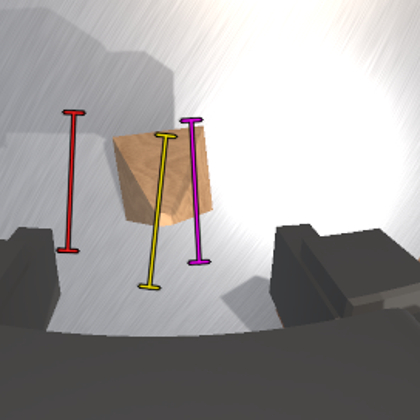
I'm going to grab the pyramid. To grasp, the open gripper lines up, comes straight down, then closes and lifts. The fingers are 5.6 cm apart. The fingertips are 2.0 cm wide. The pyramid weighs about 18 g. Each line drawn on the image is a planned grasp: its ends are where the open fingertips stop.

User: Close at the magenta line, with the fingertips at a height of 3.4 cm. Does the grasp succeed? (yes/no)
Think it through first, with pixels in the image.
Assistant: Open fingertips: (191, 120) and (199, 262)
Way in: clear.
The fingers overlap it by 1.4 cm from their tips.
Width at the pads: 1.3 cm
Once gripped, the pads press on it about 20° from head-on.
Weight: about 18 g
Center of mass: (163, 185), 0.5 cm horizontally from the middle of where it's gripped
The pads can hold that.
Answer: yes
